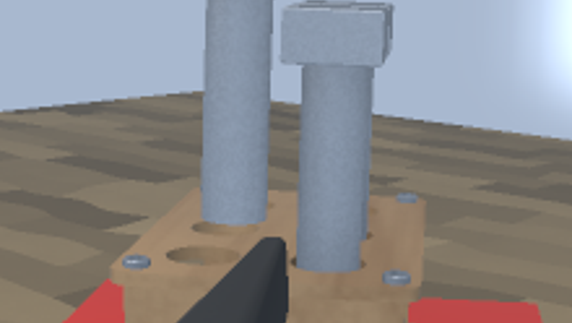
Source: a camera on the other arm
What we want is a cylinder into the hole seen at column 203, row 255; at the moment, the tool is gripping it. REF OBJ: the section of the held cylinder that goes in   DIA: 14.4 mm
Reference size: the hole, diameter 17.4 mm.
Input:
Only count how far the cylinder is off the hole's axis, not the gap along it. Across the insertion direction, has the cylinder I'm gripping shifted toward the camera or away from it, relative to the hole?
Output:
It has shifted toward the camera.

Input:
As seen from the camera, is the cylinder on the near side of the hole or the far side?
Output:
near

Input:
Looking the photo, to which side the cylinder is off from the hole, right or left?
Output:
Right
